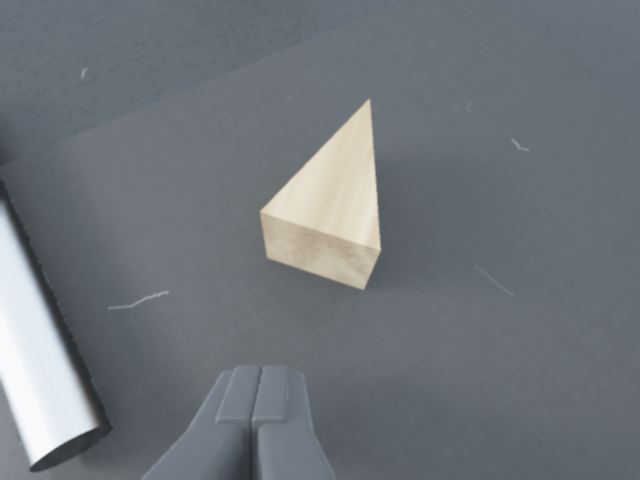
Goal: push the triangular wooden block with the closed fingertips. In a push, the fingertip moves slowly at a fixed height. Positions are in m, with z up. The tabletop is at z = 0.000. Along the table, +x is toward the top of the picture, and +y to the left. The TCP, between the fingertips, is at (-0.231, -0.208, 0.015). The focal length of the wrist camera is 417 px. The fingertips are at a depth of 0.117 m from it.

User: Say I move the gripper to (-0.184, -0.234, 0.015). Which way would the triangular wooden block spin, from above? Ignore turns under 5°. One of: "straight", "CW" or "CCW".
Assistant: CCW

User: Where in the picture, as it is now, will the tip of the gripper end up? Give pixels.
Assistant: (350, 255)

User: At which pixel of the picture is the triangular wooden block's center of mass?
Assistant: (333, 209)

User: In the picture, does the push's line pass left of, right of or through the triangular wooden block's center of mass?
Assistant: Right of it
